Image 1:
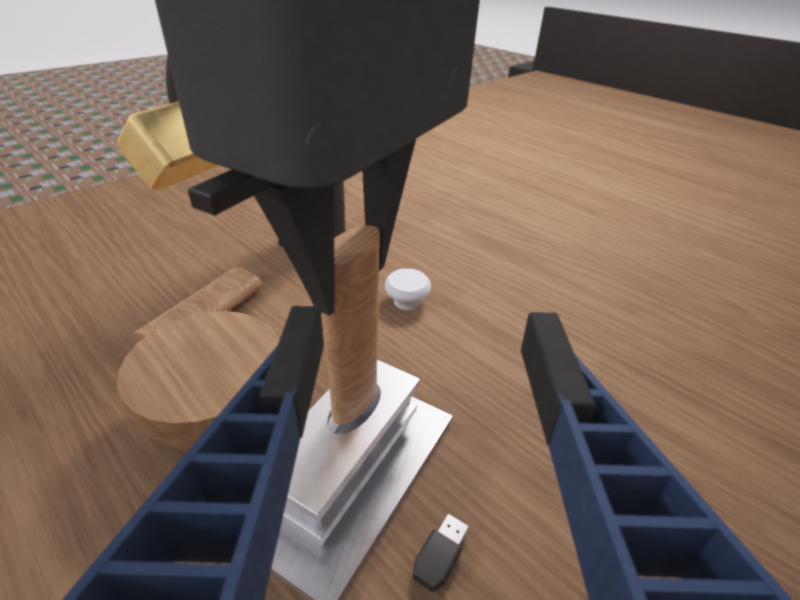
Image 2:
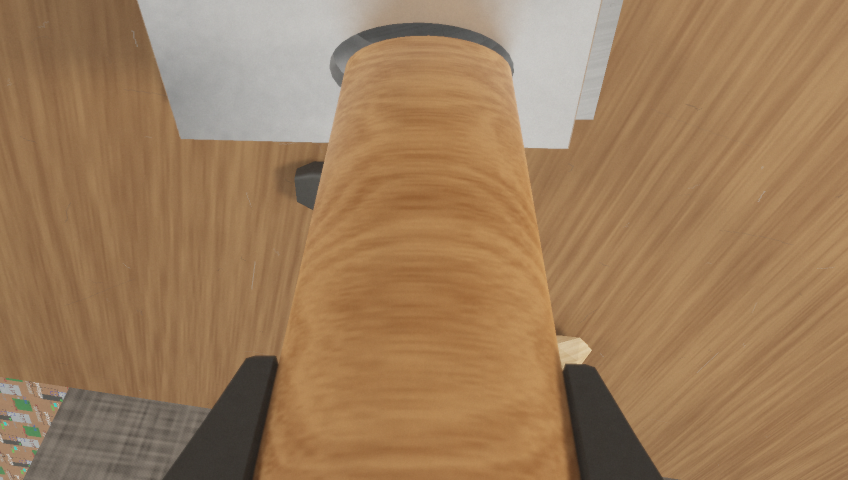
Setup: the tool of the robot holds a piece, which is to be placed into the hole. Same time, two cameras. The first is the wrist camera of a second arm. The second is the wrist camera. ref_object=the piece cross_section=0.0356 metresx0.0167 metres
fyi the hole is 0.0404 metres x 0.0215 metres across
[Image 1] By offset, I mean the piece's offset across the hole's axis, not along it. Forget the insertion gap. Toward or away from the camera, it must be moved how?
Toward the camera
